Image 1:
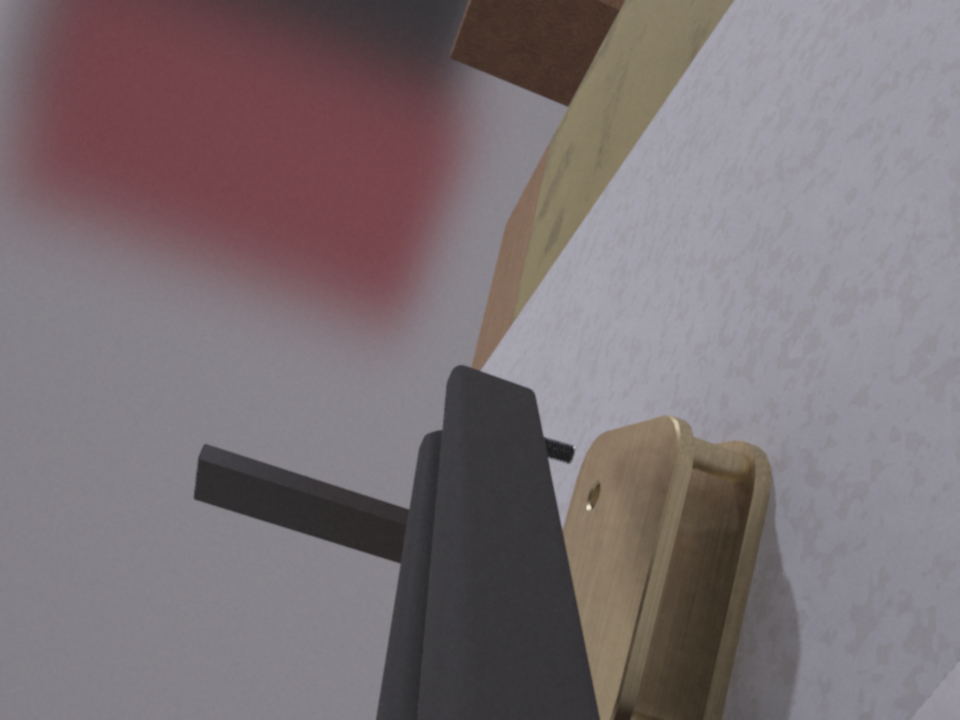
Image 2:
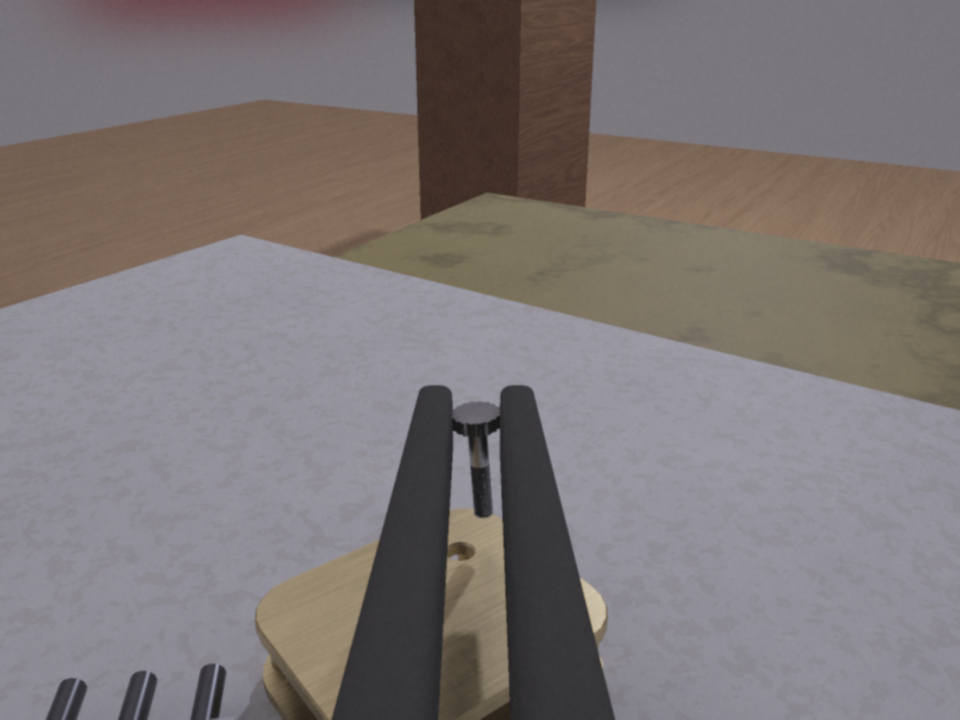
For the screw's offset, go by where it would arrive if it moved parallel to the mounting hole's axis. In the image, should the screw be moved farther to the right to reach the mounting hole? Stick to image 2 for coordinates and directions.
No

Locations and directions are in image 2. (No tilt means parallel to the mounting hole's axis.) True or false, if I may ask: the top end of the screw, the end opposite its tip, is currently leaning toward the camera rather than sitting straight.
False

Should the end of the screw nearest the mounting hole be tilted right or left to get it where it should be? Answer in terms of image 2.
left

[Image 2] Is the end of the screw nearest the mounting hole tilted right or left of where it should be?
right

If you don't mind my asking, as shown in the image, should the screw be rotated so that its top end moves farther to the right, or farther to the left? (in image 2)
Its top end should move 3.8° farther to the right.

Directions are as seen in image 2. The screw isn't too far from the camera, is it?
Yes, it is.

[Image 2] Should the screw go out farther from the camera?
No
